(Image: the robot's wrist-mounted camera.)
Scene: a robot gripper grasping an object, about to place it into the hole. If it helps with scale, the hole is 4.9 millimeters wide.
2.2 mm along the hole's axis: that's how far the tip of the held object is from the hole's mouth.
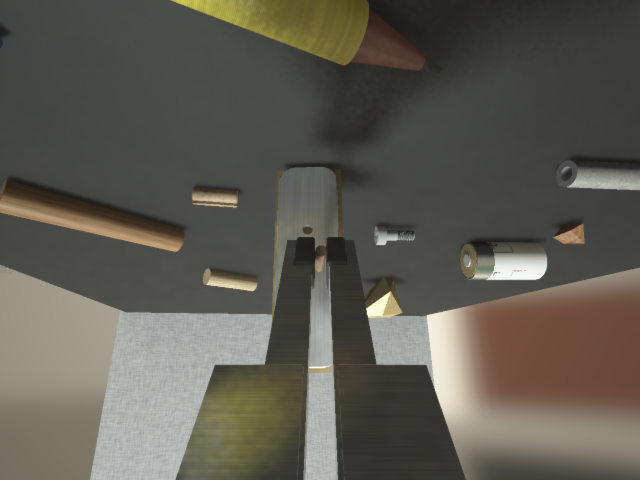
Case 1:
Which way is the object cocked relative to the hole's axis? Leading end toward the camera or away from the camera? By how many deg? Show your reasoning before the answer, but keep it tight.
Leading end at (319, 267)
30 mm back along its center line: (321, 251)
If it were straight, that would be at (315, 247)
The difference has a component of 4.6 px toward the camera
At about 2.56 px/mm, that's 4.6 / 2.56 = 1.8 mm
Its rear end leans asin(1.8 / 30) = 3° that way, so its leading end points away from the camera
Answer: Away, 3°
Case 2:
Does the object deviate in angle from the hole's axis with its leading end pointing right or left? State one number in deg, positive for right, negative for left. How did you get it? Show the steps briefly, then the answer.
Leading end at (319, 267)
30 mm back along its center line: (321, 251)
If it were straight, that would be at (315, 247)
The difference has a component of 4.9 px right
At about 2.68 px/mm, that's 4.9 / 2.68 = 1.8 mm
Its rear end leans asin(1.8 / 30) = 3° that way, so its leading end points left
Answer: -3
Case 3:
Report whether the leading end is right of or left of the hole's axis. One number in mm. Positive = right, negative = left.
1.5
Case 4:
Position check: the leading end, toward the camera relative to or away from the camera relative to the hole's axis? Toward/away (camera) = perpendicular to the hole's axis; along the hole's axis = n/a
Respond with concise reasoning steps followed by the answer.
Leading end at (319, 267), hole at (307, 229)
Gap along the axis ≈ 2.2 mm
Pushed straight in, it lands at (319, 268)
Its miss has a component of 40.2 px toward the camera
Scale that way ≈ 2.02 px/mm
Offset = 40.2 / 2.02 = 19.9 mm
Answer: Toward
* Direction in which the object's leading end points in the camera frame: [-0.03, 0.28, 0.96]
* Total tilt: 5°
